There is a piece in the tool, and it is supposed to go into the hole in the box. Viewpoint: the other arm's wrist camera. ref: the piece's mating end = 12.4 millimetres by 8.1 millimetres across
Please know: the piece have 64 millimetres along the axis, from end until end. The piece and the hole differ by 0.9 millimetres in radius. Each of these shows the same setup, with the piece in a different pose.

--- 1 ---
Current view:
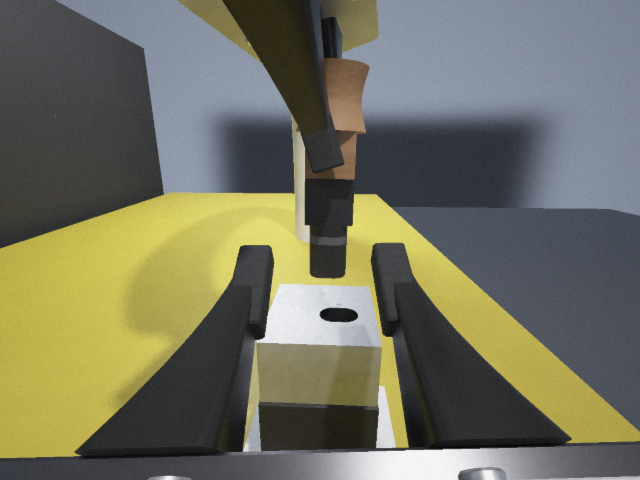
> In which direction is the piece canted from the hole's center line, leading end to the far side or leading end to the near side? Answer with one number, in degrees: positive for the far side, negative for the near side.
-2
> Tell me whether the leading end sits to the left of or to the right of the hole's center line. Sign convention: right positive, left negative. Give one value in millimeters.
-4.3
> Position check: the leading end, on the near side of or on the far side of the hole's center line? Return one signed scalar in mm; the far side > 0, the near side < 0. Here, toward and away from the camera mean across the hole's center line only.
-1.8
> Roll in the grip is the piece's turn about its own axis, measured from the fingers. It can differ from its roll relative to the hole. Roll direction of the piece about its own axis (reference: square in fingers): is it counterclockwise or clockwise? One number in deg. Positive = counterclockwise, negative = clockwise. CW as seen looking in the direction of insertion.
+10

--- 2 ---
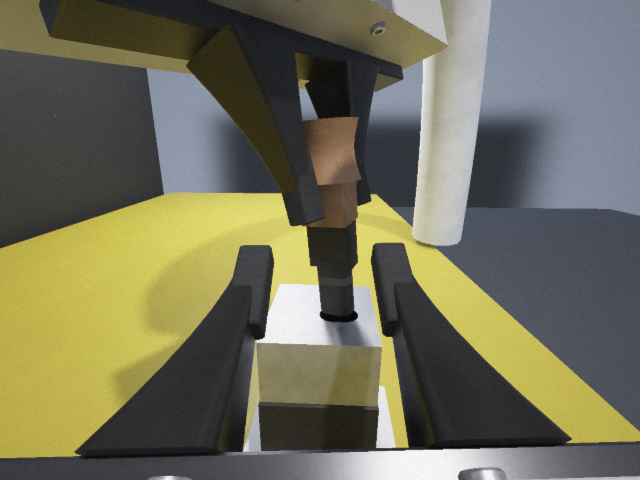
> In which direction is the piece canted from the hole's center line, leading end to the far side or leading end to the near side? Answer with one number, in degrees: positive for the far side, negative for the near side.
+1
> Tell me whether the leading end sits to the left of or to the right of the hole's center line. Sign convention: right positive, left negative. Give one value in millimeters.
-0.5
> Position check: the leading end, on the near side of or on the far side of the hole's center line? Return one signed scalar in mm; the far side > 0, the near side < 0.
-0.4
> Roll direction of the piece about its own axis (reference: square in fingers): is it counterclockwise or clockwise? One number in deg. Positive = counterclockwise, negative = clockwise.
+15
